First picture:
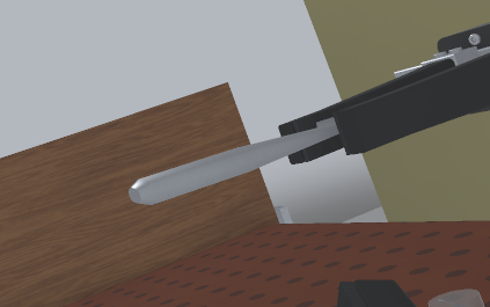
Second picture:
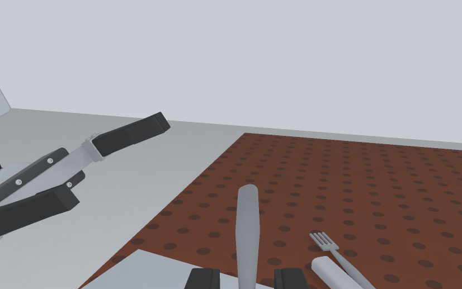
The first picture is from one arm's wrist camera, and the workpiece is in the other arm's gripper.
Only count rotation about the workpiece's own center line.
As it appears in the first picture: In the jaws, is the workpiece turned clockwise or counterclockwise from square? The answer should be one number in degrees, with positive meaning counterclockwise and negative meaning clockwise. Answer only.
-17

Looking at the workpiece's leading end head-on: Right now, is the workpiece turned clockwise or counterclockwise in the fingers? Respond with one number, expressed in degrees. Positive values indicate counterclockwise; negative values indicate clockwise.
-17

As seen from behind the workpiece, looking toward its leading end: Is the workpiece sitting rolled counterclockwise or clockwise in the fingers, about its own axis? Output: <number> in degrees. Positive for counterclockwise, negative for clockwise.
+17

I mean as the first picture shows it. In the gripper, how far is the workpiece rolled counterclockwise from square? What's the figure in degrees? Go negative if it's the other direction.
-17
